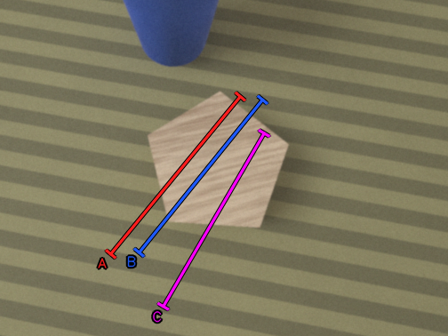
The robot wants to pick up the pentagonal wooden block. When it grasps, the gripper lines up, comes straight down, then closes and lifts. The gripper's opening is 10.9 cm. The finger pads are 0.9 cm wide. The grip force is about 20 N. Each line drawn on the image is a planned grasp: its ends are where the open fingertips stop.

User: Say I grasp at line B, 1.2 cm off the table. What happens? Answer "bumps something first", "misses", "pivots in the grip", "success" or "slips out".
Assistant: success
